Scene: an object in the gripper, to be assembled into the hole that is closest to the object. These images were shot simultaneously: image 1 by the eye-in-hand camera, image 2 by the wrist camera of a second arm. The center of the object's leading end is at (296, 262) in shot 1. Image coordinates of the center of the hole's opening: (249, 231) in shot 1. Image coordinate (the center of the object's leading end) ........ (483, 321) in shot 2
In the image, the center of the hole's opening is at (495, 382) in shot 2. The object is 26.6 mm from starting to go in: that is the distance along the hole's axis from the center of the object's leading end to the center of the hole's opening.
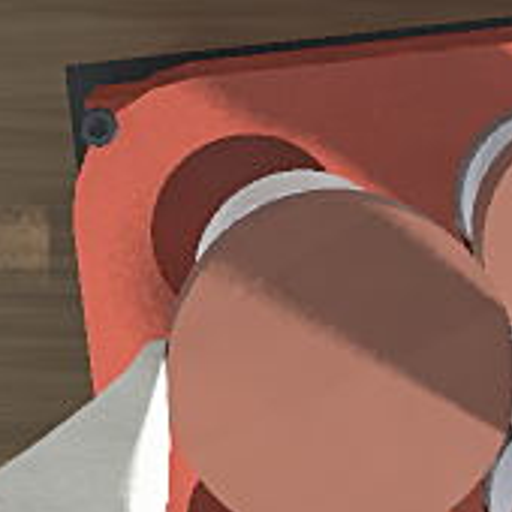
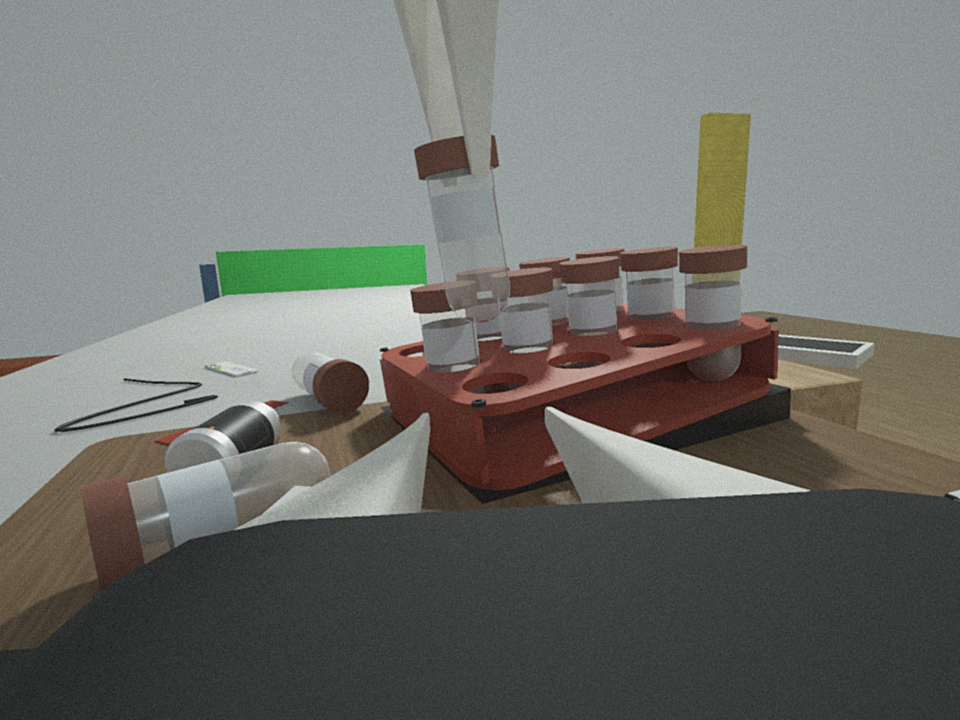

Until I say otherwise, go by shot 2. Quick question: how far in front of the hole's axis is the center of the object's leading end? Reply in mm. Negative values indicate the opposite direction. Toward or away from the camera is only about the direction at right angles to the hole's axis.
-5
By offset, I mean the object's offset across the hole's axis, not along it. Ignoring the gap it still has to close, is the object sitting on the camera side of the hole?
No
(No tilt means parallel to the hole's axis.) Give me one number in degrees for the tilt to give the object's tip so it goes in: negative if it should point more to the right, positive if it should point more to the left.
+2°
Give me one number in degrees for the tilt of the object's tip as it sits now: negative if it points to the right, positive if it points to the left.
-2°
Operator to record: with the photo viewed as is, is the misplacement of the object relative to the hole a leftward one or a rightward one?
Leftward
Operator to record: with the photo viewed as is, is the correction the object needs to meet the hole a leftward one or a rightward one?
Rightward
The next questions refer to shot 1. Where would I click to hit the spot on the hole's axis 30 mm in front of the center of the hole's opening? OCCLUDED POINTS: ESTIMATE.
(254, 268)
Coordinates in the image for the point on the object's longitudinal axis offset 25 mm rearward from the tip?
(308, 293)
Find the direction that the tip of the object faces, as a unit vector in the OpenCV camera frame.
[-0.06, -0.08, 0.99]
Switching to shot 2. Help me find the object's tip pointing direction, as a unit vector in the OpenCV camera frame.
[0.16, 0.95, 0.25]
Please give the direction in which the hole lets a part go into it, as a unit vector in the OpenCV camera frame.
[0.12, 0.96, 0.25]
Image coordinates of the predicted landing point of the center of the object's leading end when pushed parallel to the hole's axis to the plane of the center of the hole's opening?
(490, 379)
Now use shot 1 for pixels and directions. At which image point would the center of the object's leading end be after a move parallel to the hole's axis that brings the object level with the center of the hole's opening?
(287, 230)
